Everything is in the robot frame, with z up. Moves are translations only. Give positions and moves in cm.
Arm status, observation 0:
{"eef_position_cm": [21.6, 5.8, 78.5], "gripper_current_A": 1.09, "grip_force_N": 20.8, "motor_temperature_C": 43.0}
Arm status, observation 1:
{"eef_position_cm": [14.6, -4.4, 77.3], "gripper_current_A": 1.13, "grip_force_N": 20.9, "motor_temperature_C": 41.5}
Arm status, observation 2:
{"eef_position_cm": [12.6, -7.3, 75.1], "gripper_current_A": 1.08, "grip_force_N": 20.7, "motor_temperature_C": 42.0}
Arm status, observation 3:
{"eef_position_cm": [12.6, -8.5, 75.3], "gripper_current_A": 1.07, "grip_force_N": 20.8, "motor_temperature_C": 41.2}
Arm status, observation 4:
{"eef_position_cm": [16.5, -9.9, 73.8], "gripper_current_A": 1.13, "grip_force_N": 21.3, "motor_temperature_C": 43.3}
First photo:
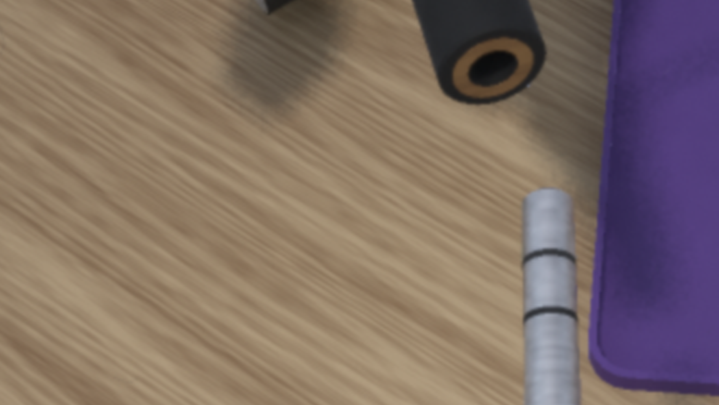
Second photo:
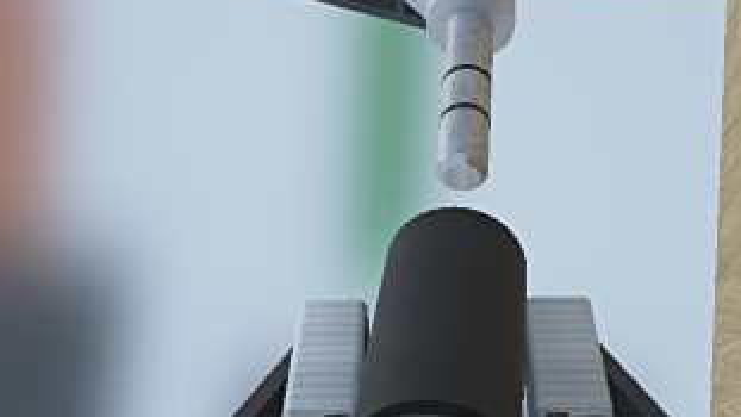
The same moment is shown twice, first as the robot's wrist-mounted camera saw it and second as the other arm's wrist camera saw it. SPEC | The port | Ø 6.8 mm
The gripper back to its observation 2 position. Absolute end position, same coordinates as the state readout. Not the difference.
[12.6, -7.3, 75.1]
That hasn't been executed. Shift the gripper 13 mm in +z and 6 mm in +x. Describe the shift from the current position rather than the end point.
[0.6, 0.0, 1.3]
